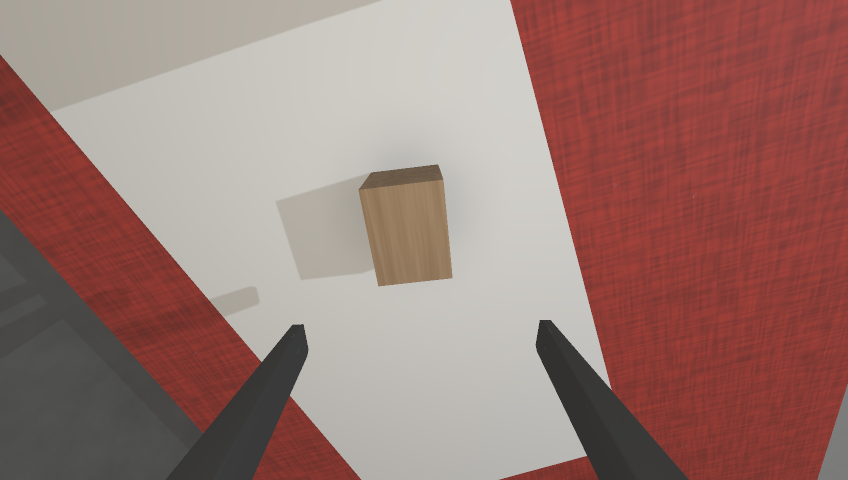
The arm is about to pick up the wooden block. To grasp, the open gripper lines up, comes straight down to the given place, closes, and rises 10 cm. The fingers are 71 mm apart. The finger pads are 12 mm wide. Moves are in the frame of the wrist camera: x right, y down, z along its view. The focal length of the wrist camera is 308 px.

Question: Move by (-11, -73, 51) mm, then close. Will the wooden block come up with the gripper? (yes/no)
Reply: no

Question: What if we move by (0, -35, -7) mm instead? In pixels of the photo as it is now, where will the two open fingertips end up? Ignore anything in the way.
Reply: (296, 220) and (546, 217)

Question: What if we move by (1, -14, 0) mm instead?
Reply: (310, 291) and (541, 287)
